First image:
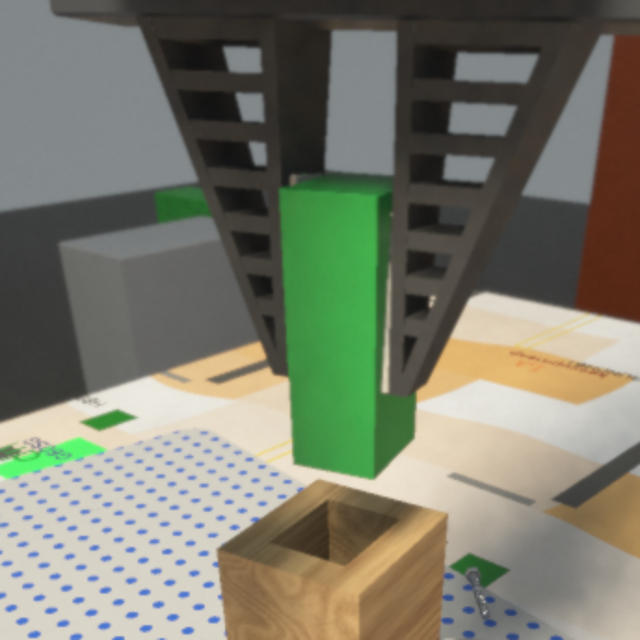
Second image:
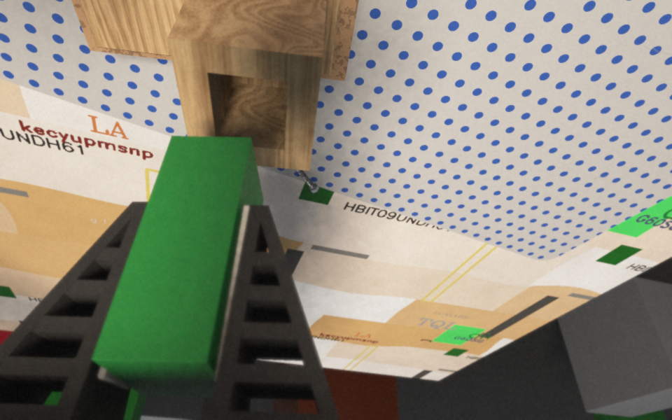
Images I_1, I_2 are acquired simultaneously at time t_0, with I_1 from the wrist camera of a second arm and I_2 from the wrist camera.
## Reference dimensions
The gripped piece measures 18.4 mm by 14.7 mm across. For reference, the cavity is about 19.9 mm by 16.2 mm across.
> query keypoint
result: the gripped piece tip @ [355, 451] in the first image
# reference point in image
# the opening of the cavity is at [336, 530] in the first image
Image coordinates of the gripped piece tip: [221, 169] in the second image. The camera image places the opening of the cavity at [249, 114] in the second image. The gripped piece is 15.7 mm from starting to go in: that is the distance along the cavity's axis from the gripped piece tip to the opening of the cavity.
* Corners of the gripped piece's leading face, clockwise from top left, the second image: [171, 135], [251, 137], [263, 198], [196, 197]
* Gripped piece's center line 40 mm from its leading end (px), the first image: [355, 191]
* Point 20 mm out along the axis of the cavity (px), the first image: [334, 426]
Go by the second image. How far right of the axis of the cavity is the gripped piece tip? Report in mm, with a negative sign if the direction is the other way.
-3.1
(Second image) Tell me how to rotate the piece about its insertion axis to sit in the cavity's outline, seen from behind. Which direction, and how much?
Clockwise, 7 degrees
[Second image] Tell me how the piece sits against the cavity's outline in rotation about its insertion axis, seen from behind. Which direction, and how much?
Counterclockwise, 7 degrees
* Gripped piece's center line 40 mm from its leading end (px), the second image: [172, 373]
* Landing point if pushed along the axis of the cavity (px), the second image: [234, 117]
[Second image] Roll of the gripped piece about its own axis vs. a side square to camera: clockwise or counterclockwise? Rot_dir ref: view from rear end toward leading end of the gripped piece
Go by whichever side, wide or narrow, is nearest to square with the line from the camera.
Counterclockwise
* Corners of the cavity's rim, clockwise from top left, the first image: [268, 542], [328, 498], [400, 519], [345, 566]
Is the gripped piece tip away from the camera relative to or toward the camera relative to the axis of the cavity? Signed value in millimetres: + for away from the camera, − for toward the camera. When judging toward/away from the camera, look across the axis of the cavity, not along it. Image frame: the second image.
2.0
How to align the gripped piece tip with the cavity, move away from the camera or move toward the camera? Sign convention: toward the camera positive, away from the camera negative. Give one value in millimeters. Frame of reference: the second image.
2.0
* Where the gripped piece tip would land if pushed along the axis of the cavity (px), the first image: [356, 532]
